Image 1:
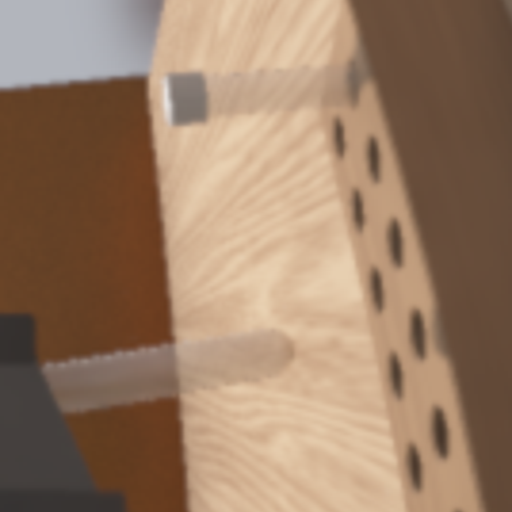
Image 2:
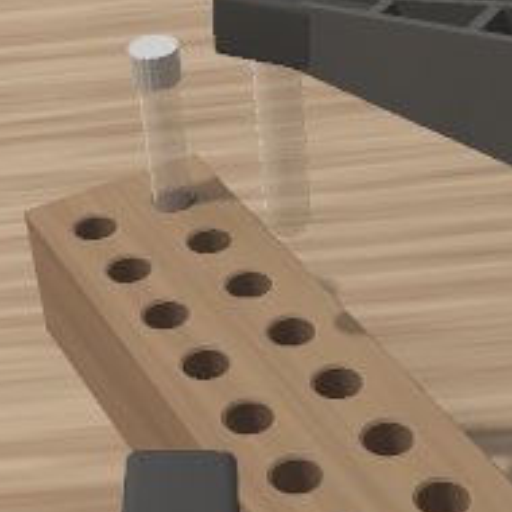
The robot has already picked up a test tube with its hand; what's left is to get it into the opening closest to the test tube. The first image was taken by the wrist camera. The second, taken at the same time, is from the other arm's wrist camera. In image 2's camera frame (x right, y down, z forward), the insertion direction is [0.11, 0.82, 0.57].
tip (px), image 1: [292, 348]
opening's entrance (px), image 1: [417, 335]
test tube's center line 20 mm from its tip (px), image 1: [176, 369]
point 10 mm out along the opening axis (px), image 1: [361, 342]
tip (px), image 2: [289, 231]
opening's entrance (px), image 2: [291, 329]
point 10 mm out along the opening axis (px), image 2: [287, 287]
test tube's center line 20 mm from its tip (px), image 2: [282, 142]
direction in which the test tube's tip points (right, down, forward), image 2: [0.09, 0.78, 0.62]
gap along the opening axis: 22.4 mm
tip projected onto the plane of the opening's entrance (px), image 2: [298, 328]
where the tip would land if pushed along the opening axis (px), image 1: [419, 333]

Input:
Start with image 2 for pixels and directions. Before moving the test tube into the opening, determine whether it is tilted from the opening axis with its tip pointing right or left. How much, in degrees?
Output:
1° left

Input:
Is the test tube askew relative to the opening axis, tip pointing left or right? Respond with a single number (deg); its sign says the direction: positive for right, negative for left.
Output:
-1

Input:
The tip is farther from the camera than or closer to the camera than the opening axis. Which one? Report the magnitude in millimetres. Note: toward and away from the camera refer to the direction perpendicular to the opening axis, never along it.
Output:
0.4 mm farther

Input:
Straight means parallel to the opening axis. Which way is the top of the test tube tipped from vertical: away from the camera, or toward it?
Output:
toward

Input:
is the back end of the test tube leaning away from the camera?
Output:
no

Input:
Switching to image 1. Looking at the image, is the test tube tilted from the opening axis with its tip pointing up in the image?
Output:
yes
